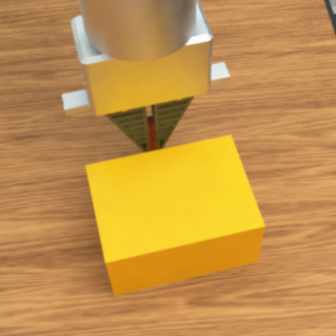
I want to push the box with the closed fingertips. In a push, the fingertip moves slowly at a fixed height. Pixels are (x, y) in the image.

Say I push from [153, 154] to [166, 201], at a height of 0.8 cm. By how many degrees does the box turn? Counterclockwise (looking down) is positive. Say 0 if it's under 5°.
0
